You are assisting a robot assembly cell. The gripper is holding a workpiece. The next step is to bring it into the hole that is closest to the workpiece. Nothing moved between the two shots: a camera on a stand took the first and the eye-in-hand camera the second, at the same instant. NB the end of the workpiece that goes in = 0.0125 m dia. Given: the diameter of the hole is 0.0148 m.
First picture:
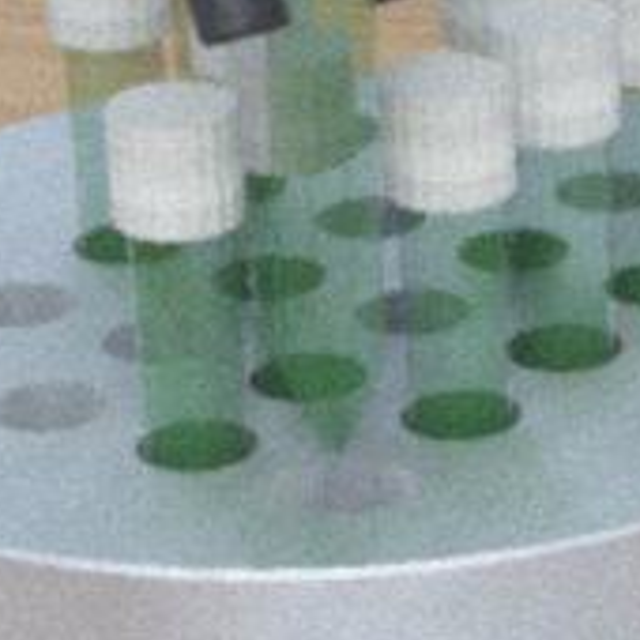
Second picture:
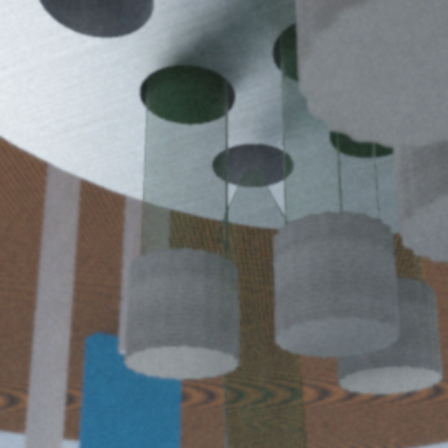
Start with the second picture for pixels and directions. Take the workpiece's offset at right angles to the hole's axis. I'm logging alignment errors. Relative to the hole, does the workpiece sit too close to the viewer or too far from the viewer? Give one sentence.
It sits too close to the viewer.
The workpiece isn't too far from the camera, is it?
No, it isn't.
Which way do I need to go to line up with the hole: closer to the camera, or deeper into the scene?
Deeper into the scene.
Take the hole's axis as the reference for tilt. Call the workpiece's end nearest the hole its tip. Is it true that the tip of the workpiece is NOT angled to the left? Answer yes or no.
no
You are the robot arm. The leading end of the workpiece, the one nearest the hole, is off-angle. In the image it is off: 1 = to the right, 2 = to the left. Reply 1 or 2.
2
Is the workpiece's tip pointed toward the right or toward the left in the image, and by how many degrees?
Toward the left, 2°
